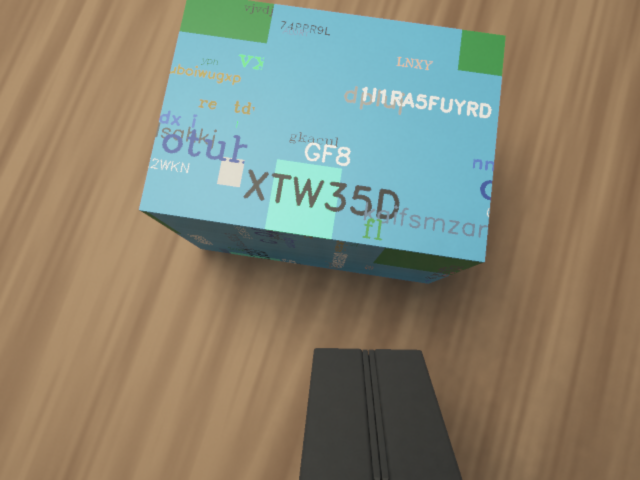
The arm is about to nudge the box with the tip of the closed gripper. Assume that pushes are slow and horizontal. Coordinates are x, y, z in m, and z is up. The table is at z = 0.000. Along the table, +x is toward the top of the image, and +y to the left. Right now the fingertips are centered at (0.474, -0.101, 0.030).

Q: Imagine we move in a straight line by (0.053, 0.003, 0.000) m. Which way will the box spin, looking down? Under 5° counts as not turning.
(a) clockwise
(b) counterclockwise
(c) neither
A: b

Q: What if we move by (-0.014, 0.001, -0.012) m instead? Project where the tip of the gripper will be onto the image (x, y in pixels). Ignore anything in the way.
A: (355, 437)
